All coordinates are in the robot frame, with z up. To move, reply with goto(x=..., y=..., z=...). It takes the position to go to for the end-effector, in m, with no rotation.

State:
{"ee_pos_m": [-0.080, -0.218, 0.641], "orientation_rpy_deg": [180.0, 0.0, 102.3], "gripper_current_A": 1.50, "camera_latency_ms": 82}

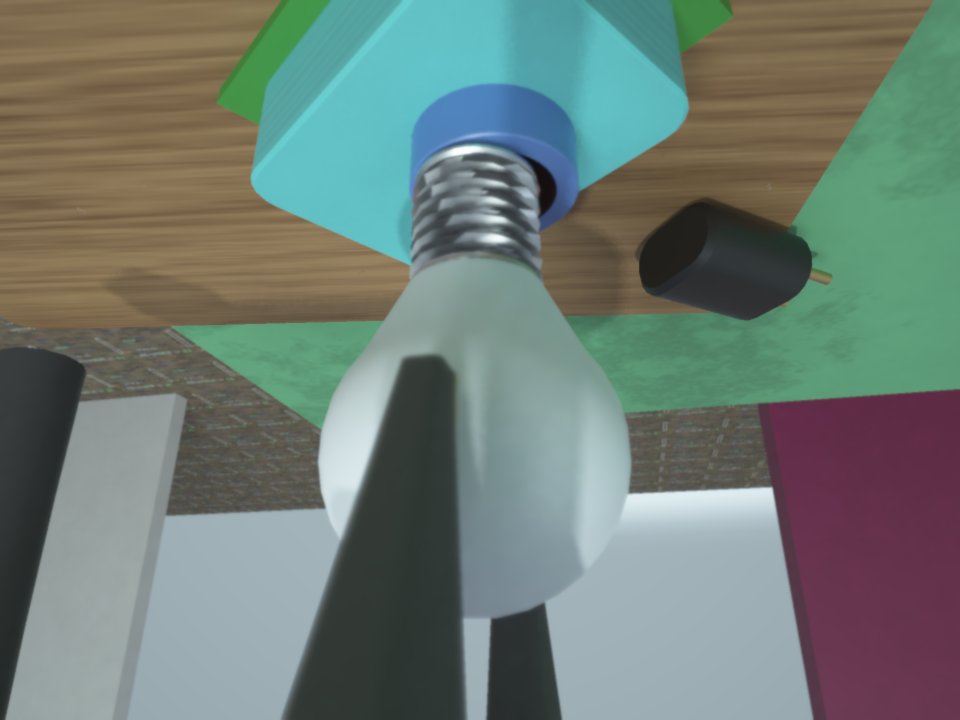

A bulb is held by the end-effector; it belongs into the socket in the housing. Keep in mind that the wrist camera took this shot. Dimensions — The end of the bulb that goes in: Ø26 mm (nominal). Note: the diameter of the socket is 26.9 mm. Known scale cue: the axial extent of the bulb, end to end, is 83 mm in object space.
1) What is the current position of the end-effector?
[-0.080, -0.218, 0.641]

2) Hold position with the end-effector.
goto(x=-0.080, y=-0.218, z=0.641)

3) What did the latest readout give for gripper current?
1.50 A
